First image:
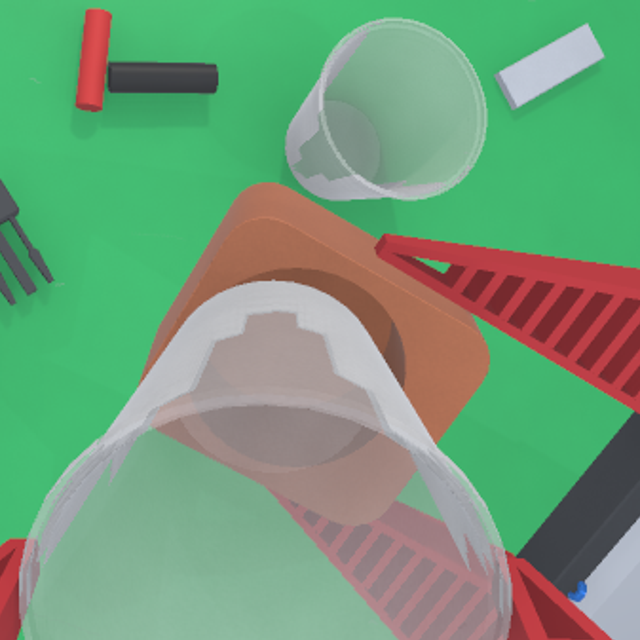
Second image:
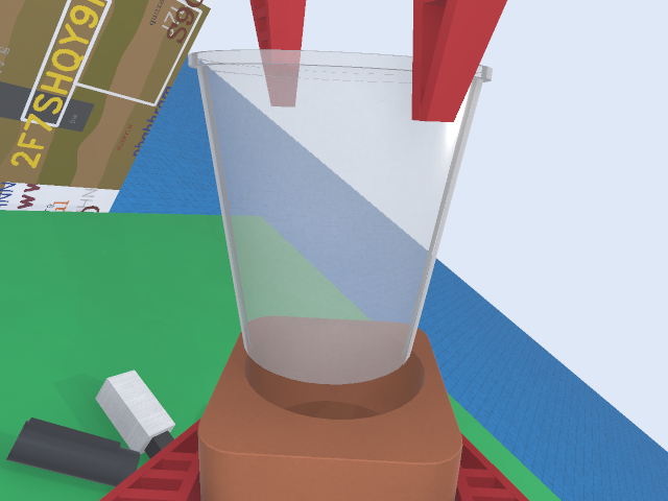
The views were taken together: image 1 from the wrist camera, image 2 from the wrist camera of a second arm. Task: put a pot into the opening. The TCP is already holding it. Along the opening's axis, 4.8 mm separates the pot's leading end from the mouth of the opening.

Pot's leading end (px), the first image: [272, 380]
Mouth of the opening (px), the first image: [295, 371]
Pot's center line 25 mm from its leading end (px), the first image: [270, 449]
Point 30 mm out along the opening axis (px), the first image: [296, 451]
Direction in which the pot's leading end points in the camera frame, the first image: [0.02, -0.32, 0.95]
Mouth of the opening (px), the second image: [334, 363]
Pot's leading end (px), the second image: [328, 338]
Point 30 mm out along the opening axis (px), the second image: [340, 246]
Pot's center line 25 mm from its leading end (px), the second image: [332, 242]
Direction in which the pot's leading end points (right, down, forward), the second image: [-0.05, 0.95, 0.30]
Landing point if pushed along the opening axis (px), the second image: [327, 355]
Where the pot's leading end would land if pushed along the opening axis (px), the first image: [273, 369]
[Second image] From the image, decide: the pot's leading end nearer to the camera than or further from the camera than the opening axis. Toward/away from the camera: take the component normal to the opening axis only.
Further
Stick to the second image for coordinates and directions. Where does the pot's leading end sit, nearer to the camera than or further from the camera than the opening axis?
Further
